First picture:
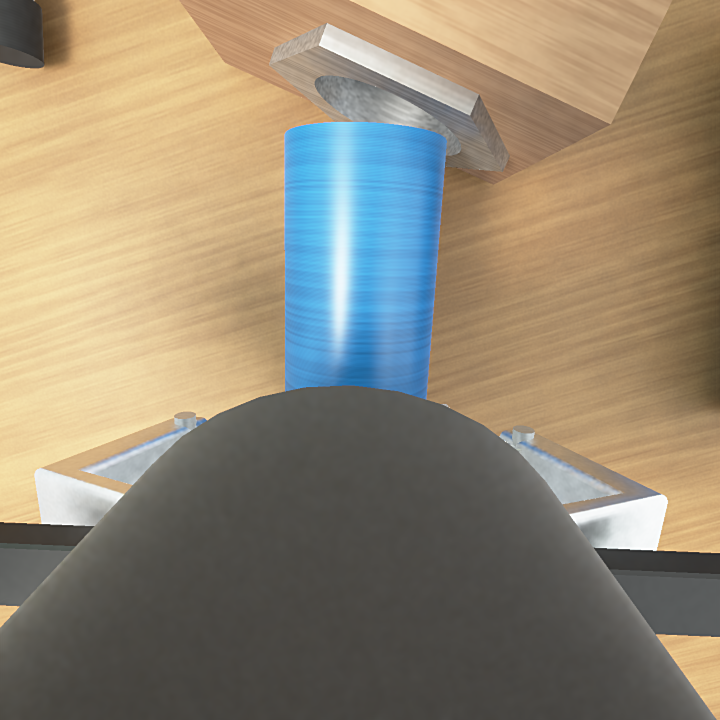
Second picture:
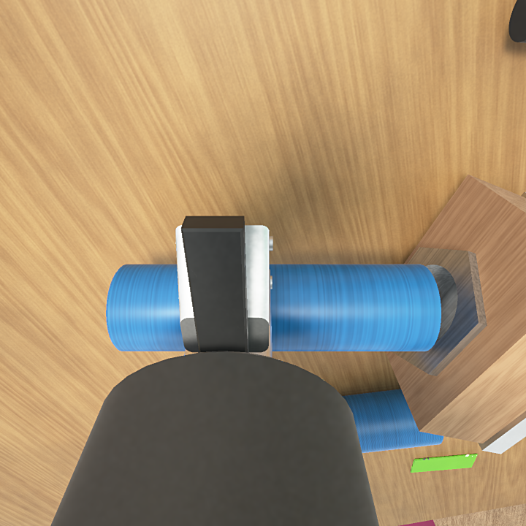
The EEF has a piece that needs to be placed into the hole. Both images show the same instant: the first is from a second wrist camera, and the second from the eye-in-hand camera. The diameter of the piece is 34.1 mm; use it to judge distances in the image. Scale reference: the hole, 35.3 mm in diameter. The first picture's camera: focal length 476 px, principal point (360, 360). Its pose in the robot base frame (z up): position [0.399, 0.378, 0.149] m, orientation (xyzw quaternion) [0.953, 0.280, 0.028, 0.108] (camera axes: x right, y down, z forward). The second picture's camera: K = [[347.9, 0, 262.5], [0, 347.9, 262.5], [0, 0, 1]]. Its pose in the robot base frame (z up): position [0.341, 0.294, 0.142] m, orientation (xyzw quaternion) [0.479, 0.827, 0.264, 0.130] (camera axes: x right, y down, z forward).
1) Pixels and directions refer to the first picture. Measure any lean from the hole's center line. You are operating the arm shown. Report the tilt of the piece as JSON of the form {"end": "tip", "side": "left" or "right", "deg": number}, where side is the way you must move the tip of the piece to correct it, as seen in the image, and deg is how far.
{"end": "tip", "side": "right", "deg": 21}
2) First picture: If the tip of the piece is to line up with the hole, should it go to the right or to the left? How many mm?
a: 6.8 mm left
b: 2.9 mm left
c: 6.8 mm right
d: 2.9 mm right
d
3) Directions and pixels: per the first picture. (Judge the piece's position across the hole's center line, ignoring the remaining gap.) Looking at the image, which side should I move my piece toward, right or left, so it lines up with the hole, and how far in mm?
Right, 2.9 mm
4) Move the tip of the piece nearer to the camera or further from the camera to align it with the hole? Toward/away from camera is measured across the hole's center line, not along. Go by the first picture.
further
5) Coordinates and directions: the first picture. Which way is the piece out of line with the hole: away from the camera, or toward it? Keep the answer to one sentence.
It is out of line toward the camera.
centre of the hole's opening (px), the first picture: (388, 119)
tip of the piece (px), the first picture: (365, 140)
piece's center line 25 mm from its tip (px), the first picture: (361, 260)
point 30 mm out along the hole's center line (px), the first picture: (337, 246)
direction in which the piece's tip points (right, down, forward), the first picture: [0.04, -0.97, -0.26]
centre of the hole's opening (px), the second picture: (423, 305)
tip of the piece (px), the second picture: (419, 307)
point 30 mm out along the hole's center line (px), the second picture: (361, 286)
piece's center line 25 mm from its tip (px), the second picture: (356, 307)
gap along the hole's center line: 7.2 mm
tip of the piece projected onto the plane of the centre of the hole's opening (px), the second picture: (434, 311)
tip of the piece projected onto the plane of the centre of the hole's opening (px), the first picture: (379, 106)
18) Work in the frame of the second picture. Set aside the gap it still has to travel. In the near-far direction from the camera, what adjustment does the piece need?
Move it farther from the camera.
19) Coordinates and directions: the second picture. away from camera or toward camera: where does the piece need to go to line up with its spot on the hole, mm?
away from camera, 6.9 mm
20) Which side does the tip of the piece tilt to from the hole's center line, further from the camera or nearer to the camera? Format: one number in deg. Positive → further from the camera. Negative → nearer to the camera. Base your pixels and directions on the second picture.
-13
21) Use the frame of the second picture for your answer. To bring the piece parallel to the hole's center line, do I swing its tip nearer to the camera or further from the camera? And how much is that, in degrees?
13° further
